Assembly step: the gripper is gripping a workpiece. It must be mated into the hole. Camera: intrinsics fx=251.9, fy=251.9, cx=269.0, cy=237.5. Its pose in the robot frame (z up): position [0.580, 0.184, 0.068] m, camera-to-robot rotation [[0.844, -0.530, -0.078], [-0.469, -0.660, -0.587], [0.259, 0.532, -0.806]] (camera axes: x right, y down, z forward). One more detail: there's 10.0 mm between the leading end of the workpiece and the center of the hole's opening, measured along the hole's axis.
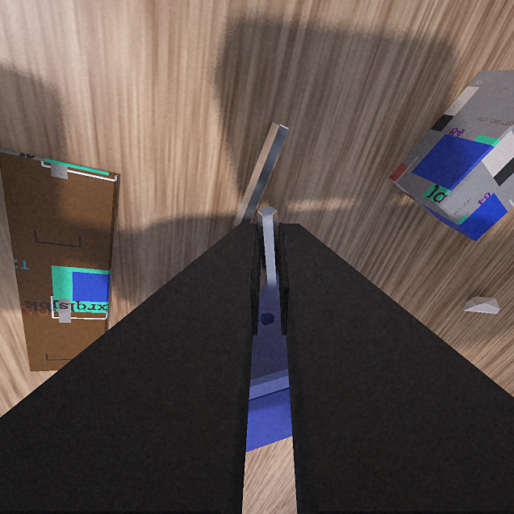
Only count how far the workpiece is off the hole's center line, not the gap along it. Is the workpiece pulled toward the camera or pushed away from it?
pushed
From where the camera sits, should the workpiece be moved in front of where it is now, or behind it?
in front
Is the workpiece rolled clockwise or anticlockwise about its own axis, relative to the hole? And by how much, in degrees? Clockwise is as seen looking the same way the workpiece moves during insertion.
15° clockwise
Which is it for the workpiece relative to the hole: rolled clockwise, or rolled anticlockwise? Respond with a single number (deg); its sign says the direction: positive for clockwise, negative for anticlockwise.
15
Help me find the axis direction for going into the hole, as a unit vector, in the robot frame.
[-0.43, -0.90, 0.00]
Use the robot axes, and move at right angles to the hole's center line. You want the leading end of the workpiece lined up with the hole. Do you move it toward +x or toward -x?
-x
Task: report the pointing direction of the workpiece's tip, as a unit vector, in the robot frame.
[-0.44, -0.90, 0.01]
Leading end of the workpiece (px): (273, 295)
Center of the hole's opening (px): (266, 318)
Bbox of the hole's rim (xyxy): [259, 311, 274, 324]
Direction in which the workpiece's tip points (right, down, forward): [0.06, 0.83, 0.55]
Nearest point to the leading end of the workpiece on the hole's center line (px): (265, 299)
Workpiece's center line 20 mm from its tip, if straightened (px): (270, 252)
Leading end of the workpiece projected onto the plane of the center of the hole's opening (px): (274, 313)
